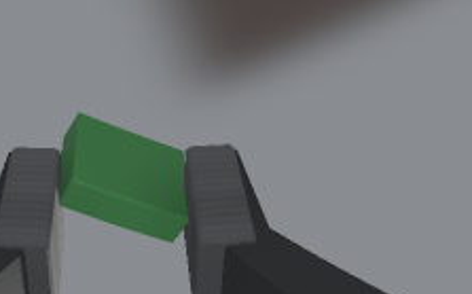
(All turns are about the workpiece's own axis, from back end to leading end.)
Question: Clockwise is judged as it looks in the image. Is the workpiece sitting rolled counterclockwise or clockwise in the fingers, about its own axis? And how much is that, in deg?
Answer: 27° clockwise
